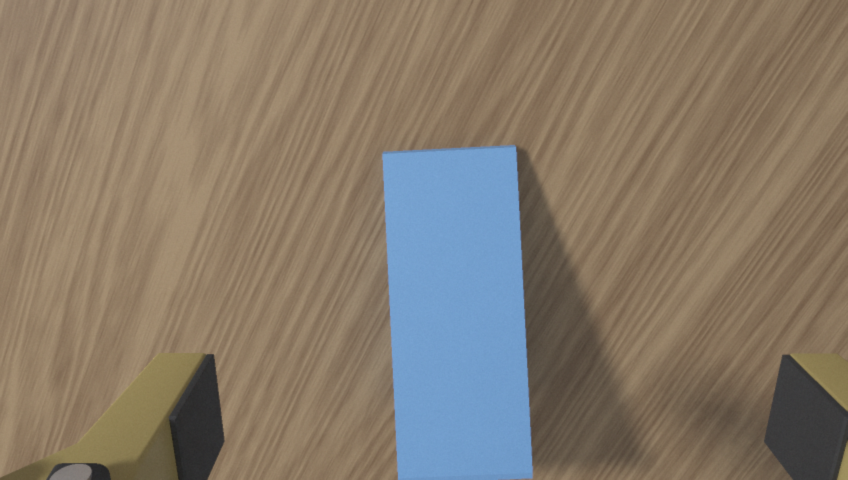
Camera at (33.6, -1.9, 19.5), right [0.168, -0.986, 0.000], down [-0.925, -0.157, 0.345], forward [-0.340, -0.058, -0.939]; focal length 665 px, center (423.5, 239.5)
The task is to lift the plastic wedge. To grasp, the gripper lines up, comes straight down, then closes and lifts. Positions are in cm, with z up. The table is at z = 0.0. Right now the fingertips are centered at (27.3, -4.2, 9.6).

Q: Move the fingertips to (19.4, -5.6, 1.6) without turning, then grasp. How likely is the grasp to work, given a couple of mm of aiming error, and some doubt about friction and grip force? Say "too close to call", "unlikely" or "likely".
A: unlikely

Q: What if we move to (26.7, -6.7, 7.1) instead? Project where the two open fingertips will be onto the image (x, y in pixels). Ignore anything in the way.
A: (368, 373) and (814, 373)
